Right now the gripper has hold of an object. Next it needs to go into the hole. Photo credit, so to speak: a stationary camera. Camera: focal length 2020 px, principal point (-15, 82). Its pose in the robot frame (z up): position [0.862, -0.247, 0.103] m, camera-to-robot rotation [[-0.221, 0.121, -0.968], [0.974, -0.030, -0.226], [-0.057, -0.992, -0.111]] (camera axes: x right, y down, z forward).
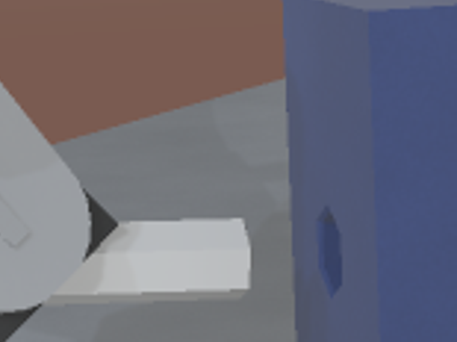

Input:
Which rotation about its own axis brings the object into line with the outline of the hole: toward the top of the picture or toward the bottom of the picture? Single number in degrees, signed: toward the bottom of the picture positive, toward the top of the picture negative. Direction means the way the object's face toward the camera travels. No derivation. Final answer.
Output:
-5.0
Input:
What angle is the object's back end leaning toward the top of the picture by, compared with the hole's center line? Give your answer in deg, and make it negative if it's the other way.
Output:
2.7
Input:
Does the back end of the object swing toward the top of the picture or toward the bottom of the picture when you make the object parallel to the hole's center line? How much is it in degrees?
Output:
2.7° down
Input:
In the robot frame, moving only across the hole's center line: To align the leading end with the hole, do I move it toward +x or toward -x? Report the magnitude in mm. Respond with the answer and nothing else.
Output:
0.1 mm +x
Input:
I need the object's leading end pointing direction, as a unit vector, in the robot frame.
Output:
[-0.33, 0.94, -0.05]
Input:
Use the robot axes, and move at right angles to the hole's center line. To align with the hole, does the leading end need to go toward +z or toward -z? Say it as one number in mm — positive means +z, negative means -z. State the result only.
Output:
0.1
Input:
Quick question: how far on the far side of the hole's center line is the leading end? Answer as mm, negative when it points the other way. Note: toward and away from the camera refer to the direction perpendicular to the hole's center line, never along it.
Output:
0.1
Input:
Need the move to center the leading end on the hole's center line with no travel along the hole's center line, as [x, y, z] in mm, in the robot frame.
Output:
[0.1, 0.0, 0.1]
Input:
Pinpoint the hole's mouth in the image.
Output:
(329, 251)
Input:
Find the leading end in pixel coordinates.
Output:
(243, 258)
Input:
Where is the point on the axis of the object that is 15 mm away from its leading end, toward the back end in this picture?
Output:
(137, 261)
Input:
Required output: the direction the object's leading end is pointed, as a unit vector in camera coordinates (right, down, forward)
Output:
[0.99, -0.02, 0.11]
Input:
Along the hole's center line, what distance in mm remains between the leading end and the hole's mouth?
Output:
12.4 mm
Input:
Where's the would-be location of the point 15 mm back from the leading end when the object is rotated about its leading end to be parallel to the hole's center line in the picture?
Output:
(137, 267)
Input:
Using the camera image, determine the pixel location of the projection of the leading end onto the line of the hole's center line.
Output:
(243, 258)
